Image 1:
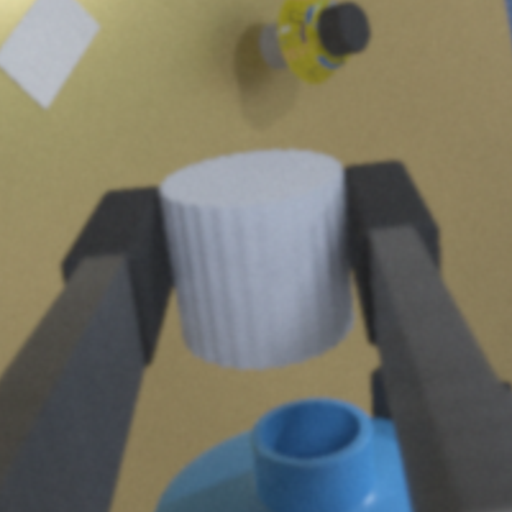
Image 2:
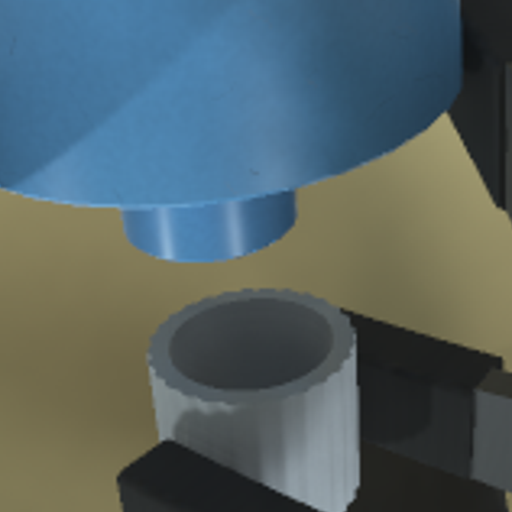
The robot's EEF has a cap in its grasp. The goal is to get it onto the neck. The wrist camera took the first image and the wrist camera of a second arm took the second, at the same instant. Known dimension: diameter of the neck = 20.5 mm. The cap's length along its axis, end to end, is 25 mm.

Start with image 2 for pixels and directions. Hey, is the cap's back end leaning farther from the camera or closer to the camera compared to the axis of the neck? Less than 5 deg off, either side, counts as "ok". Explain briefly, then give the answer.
Leading end at [251, 341]
20 mm back along its center line: [261, 456]
If it were straight, that would be at [261, 456]
The difference has a component of 0.0 px farther from the camera
At about 4.54 px/mm, that's 0.0 / 4.54 = 0.0 mm
Its back end leans asin(0.0 / 20) = 0° that way
=> ok
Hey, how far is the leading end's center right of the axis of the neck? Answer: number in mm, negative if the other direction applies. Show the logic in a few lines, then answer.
Leading end at [251, 341], neck at [210, 220]
Gap along the axis ≈ 20.5 mm
Pushed straight on, it lands at [238, 203]
Its miss has a component of 28.9 px right
Scale that way ≈ 8.42 px/mm
Offset = 28.9 / 8.42 = 3.4 mm
=> 3.4
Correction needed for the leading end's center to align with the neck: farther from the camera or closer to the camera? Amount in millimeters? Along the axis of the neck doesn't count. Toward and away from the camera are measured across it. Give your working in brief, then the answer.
Image 2: leading end at [251, 341], neck at [210, 220]
Image 1: leading end at [268, 325], neck at [310, 429]
Let g be the gap along the axis, d the offset away from image 2's camera, and s the offset to the right in image 2
s ≈ 3.4 mm
In image 2 it looks 16.4 mm out along the axis: 0.89 g - 0.46 d + 0.01 s = 16.4
In image 1 it looks 16.9 mm out along the axis: 0.82 g + 0.4 d - 0.41 s = 16.9
Solving: g = 20.4 mm, d = 3.9 mm
=> Closer, 3.9 mm
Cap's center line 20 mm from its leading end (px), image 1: [254, 206]
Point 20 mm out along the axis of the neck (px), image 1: [300, 325]
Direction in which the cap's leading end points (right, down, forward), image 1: [0.13, 0.97, 0.19]
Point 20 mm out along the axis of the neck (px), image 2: [225, 357]
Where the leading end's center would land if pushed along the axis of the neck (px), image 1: [280, 431]
